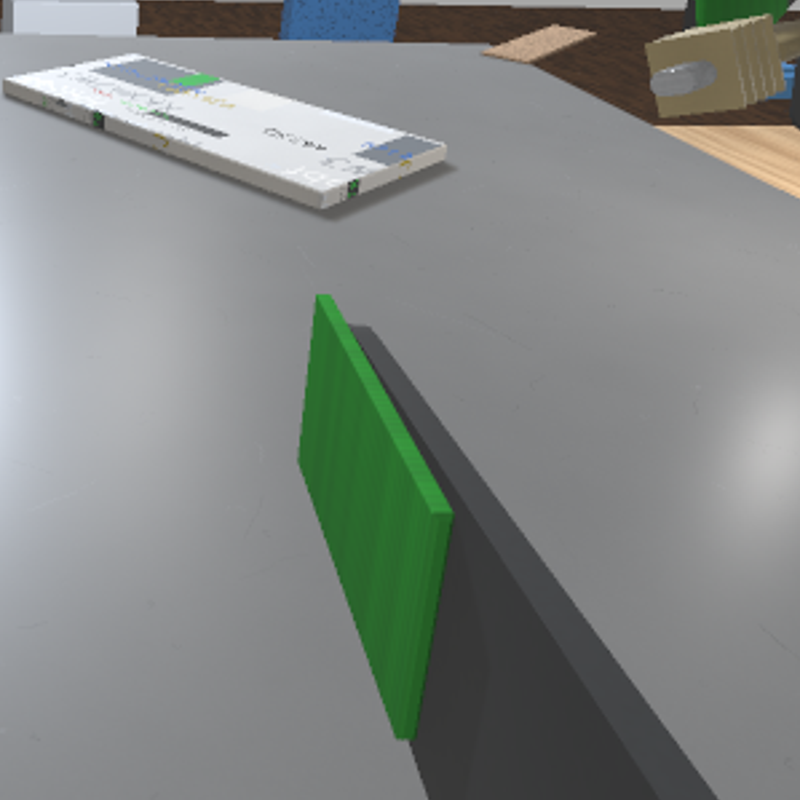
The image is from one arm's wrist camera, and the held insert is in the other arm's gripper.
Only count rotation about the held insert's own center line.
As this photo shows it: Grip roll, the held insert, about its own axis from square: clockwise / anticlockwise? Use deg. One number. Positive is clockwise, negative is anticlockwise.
-13

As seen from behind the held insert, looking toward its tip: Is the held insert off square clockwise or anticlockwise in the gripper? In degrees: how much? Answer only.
13° clockwise

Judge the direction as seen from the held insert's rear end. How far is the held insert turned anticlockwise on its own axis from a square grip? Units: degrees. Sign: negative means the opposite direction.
-13

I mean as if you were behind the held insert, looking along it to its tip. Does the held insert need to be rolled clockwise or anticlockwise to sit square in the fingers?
Anticlockwise
